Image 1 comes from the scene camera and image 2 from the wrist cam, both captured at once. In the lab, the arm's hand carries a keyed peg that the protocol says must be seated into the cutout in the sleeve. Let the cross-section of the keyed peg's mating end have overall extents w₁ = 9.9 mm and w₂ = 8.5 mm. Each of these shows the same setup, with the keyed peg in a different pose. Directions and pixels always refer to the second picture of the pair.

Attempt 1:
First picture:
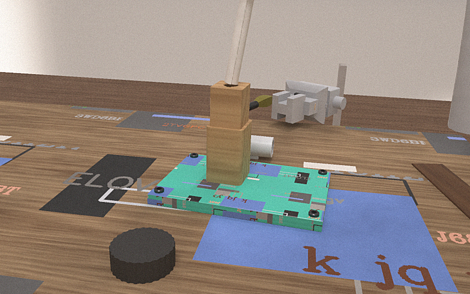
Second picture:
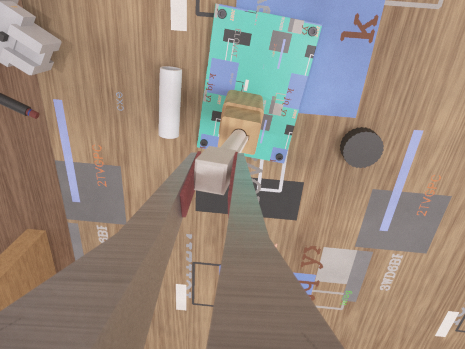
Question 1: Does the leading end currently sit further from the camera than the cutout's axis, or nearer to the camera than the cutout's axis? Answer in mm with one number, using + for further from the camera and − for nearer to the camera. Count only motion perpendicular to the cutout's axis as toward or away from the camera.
0.0
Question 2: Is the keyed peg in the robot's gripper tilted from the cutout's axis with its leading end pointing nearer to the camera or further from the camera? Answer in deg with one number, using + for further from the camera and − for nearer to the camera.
8
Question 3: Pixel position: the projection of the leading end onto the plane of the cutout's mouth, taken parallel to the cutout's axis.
x=238, y=136
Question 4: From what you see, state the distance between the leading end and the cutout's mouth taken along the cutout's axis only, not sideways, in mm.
0.9

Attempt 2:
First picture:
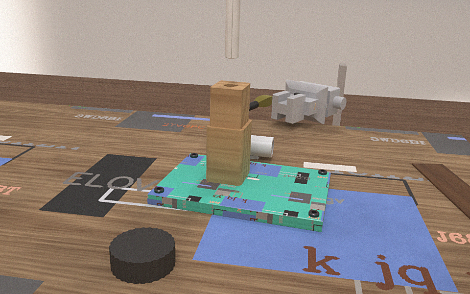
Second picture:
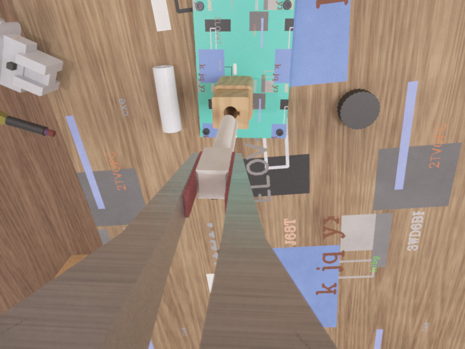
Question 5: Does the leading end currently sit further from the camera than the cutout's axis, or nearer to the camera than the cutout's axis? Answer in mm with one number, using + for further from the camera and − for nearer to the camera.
0.0
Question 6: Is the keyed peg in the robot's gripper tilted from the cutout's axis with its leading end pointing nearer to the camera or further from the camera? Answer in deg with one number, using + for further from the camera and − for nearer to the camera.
0
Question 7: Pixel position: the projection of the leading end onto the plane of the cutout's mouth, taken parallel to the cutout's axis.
x=230, y=113
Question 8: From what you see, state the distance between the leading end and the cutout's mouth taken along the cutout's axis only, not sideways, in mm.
17.2

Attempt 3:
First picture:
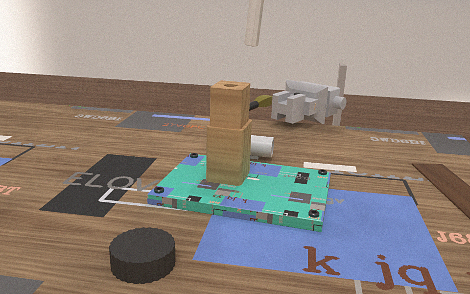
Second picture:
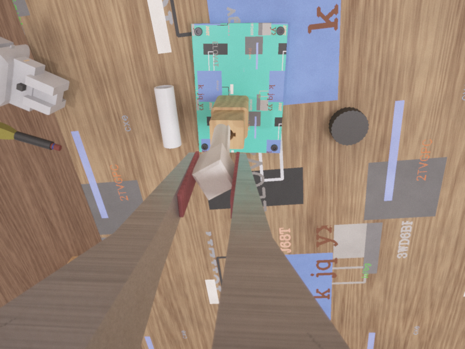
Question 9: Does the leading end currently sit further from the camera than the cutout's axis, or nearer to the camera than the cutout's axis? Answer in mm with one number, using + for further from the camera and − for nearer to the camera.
-11.1
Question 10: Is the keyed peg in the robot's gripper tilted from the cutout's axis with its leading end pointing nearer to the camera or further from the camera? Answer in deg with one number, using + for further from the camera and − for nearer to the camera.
6
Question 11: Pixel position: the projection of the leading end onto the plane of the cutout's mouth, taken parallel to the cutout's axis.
x=224, y=118
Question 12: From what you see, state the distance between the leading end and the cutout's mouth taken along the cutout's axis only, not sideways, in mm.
25.4

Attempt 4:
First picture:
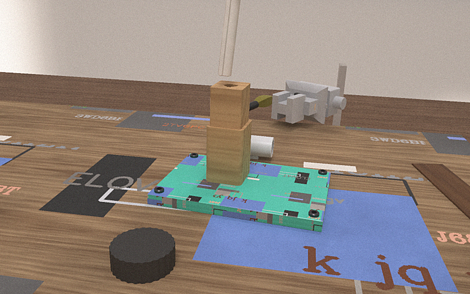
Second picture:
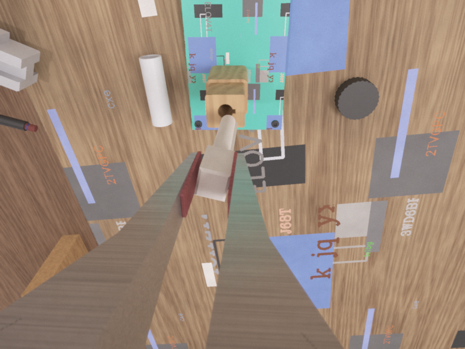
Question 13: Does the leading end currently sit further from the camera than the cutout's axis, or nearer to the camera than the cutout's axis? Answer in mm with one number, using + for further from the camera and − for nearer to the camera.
3.5
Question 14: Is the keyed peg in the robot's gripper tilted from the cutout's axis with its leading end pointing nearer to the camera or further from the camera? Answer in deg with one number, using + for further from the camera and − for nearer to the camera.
5
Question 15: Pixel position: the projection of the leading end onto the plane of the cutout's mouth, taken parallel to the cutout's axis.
x=228, y=117
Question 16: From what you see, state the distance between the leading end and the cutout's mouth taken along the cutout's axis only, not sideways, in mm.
6.4
